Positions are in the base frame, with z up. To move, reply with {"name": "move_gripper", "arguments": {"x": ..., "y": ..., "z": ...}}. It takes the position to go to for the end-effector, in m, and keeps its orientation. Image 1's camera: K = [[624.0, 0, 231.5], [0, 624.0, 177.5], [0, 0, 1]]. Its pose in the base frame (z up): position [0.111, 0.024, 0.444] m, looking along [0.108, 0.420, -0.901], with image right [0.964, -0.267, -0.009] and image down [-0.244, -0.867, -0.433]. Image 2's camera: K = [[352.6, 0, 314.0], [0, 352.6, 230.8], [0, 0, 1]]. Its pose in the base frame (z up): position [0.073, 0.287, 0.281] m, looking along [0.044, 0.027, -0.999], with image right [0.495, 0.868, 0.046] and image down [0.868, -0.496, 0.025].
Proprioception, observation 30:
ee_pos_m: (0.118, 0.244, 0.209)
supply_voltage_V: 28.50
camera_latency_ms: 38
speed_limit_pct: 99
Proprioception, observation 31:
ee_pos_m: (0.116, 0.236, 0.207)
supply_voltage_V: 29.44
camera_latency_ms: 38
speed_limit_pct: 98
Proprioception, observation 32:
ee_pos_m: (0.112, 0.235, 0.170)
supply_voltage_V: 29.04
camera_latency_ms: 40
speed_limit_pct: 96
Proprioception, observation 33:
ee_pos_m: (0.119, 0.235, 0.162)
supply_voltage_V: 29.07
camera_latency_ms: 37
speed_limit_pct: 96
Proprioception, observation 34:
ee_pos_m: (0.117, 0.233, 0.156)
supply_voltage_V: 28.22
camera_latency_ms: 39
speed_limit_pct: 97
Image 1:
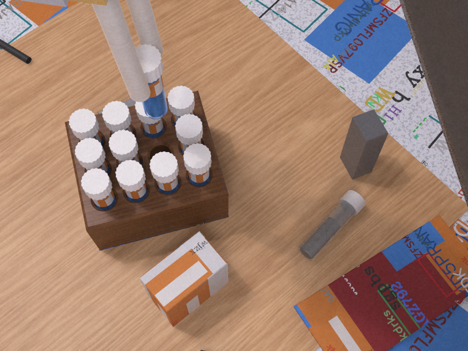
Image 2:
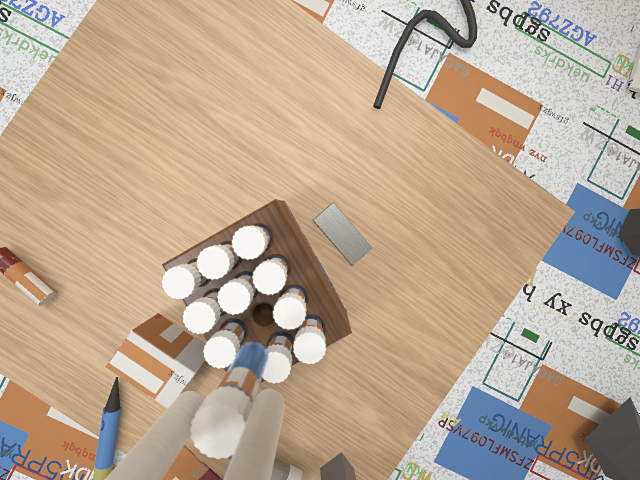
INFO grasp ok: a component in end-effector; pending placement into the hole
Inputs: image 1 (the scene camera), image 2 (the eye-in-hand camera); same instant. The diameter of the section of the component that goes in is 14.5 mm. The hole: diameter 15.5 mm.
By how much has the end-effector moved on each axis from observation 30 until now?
(-0.001, -0.011, -0.053)

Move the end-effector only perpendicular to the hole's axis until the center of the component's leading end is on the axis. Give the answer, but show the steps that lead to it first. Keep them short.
Now at (0.117, 0.233, 0.156)
Move by (-0.004, -0.003, 0.000)
x: 0.117 - 0.004 = 0.113
y: 0.233 - 0.003 = 0.230
z: 0.156 + 0.000 = 0.156
So: {"name": "move_gripper", "arguments": {"x": 0.113, "y": 0.230, "z": 0.156}}

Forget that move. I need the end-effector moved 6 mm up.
{"name": "move_gripper", "arguments": {"x": 0.117, "y": 0.233, "z": 0.162}}
